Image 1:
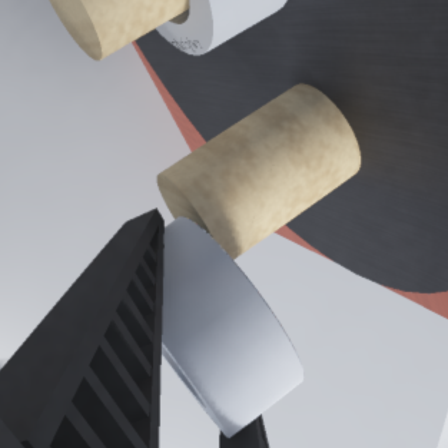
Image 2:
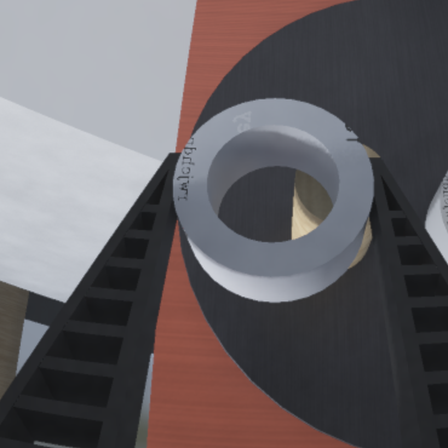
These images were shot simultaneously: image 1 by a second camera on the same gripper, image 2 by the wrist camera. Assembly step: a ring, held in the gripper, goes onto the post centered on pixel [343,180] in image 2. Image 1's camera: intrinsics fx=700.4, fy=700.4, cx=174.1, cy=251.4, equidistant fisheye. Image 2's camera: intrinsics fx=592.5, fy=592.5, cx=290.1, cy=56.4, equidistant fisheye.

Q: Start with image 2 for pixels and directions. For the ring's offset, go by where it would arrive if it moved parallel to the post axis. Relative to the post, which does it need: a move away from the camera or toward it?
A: away
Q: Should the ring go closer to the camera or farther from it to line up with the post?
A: Farther
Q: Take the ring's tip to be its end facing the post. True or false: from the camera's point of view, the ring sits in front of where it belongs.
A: True
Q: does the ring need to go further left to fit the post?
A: no
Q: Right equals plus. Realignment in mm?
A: 12.7 mm
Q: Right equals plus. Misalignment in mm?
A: -12.7 mm
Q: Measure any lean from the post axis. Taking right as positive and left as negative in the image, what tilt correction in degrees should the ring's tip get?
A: -2°
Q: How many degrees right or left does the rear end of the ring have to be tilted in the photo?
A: 2° right.
